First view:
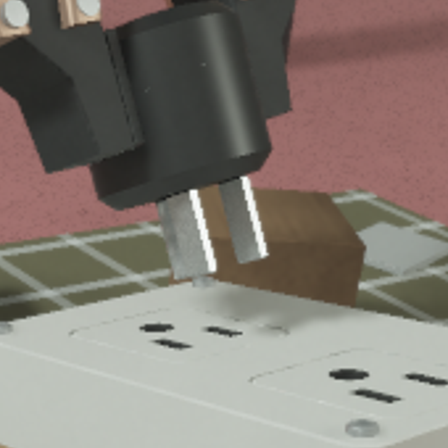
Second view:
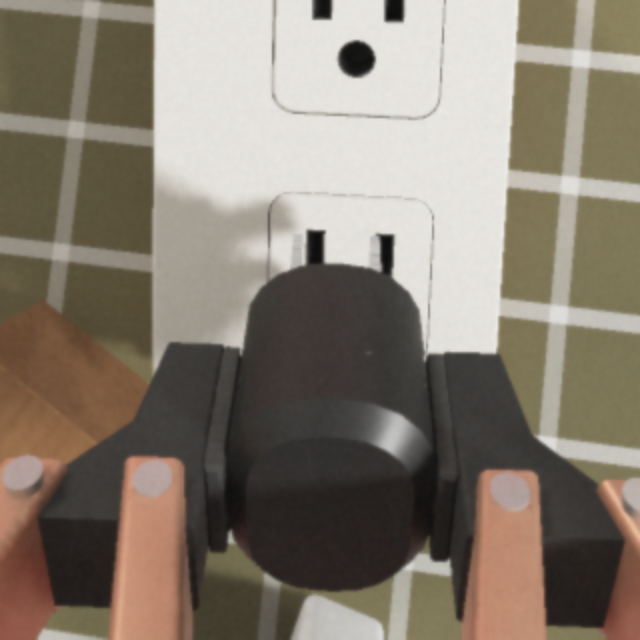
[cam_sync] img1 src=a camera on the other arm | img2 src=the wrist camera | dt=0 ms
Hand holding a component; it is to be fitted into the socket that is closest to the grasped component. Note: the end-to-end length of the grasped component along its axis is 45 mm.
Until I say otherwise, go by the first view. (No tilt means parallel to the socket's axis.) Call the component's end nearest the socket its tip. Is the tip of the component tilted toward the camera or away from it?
toward

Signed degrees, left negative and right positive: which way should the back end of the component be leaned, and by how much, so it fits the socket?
+14°

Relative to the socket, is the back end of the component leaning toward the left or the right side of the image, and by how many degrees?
Toward the left side, 14 degrees

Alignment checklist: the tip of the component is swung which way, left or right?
right

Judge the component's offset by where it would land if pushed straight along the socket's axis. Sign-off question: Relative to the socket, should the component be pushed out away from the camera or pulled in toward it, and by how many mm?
Out away from the camera, 3.5 mm

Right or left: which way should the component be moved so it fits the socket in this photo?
left
